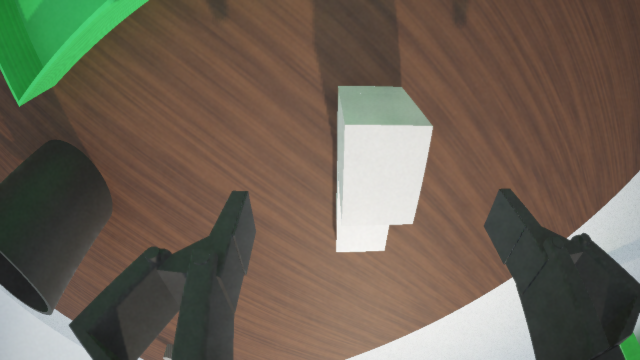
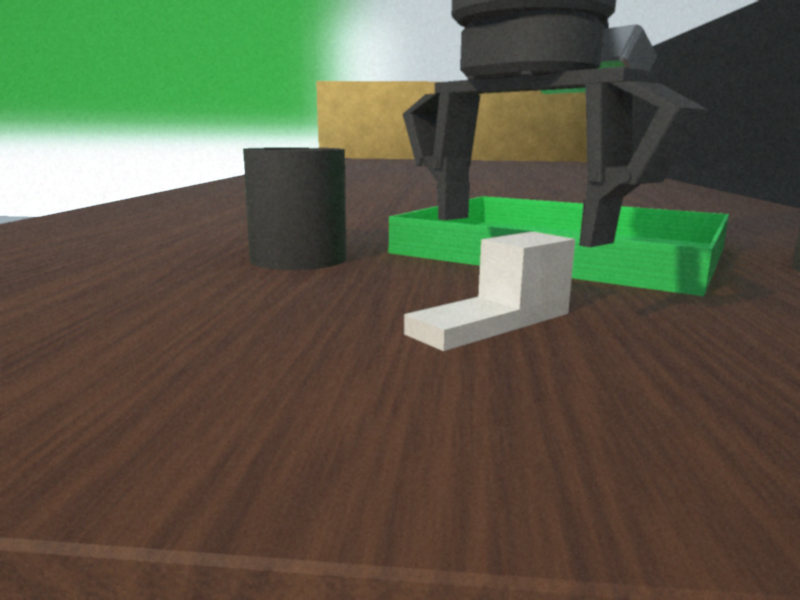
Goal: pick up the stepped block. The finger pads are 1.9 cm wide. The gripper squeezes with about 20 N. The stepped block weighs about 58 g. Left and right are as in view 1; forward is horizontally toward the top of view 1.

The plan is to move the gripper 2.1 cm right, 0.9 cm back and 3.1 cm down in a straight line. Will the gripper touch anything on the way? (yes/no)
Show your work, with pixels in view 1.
Path of the gripper's tip: [380, 211] to [411, 181]
Height above the table: 4.7 cm to 1.7 cm
Nothing is in the way.
Answer: no
